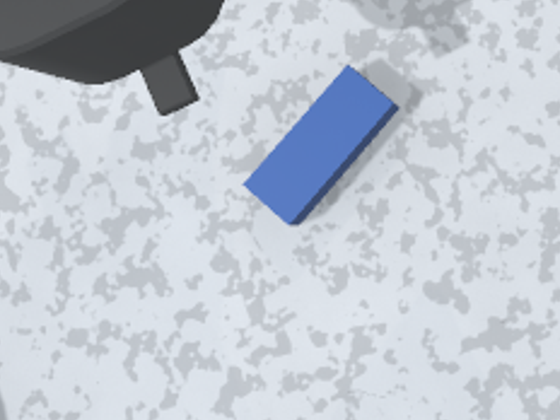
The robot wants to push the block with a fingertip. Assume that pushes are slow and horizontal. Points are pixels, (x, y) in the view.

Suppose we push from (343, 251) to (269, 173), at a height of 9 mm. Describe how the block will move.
It slides, and turns clockwise by about 45° (seen from above).
